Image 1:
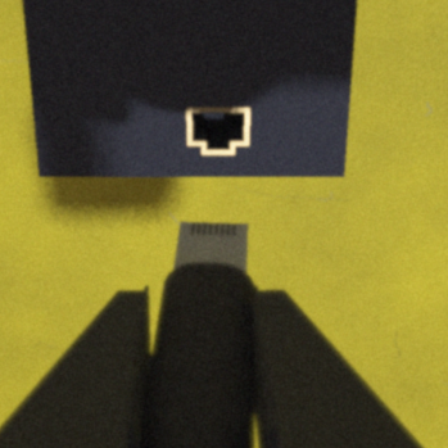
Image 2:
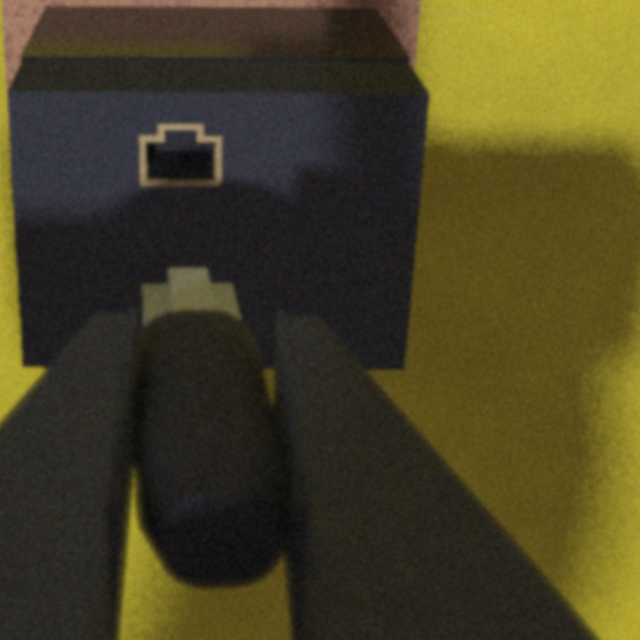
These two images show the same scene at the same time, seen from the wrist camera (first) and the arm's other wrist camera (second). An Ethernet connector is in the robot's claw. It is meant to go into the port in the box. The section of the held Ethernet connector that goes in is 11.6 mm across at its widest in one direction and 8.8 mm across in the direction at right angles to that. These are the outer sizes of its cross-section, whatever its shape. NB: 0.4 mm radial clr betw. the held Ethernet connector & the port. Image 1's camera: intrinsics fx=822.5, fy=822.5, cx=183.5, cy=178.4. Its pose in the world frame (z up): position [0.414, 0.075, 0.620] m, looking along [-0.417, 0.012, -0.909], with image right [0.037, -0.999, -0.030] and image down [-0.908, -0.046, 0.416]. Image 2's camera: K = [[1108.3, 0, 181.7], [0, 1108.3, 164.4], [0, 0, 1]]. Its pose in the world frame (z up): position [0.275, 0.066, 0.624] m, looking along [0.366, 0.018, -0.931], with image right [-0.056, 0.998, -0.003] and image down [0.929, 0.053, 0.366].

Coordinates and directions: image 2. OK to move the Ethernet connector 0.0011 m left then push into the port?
No. Swing the Ethernet connector's tail end 3° left and 6° to the far side, pivoting on its tip. Then make that move, and guide it straight in.
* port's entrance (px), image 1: [218, 127]
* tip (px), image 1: [214, 237]
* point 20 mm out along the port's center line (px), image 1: [218, 161]
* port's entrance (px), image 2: [180, 161]
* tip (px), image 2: [187, 306]
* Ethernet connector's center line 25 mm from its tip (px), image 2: [199, 395]
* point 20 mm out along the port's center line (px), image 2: [180, 206]
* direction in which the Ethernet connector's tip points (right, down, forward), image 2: [-0.05, -0.27, 0.96]
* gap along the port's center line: 0.0531 m
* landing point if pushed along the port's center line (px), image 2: [186, 160]
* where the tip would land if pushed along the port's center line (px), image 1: [213, 127]
